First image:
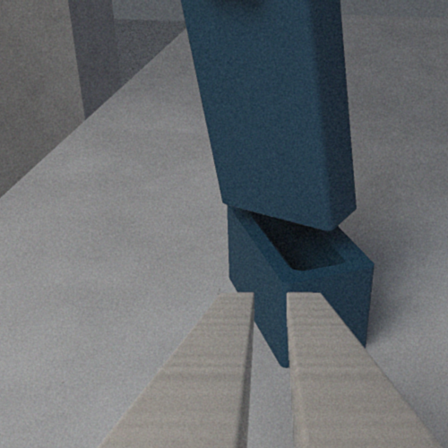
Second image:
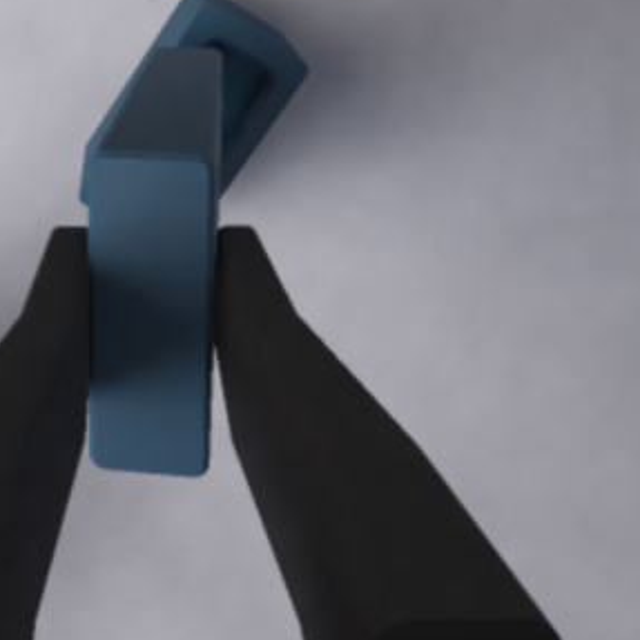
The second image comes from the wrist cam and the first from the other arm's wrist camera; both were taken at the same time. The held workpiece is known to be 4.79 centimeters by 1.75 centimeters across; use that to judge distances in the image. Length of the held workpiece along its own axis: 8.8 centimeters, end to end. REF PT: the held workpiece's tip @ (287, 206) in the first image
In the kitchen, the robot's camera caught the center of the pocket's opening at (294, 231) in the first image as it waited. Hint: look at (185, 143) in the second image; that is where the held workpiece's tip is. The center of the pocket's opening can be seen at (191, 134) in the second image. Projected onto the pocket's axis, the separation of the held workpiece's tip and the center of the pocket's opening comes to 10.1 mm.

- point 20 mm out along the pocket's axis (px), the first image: (296, 179)
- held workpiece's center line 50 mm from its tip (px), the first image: (266, 65)
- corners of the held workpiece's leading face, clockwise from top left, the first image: (223, 204), (250, 184), (355, 209), (330, 232)
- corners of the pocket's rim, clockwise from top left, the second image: (213, 38), (275, 76), (170, 226), (111, 191)
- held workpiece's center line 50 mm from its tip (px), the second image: (169, 219)
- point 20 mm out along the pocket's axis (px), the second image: (198, 165)
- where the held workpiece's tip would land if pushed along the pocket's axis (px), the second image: (182, 128)
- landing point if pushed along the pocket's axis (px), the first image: (286, 232)
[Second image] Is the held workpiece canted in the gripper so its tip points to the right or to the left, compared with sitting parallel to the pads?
right
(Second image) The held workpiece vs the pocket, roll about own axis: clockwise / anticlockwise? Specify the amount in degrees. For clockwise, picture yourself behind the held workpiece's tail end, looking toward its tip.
anticlockwise, 32°
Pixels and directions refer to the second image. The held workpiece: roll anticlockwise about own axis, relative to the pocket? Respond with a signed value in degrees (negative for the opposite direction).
+32
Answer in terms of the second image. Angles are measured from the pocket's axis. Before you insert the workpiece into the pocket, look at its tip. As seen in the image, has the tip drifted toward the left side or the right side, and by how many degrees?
The right side, 6 degrees
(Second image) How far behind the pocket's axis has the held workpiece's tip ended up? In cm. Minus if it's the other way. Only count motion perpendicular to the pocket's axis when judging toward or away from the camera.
-0.2
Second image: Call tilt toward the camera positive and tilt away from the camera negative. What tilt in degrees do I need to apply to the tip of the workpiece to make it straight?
+6°
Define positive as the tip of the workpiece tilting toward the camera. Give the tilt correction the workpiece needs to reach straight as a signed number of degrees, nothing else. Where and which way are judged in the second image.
6
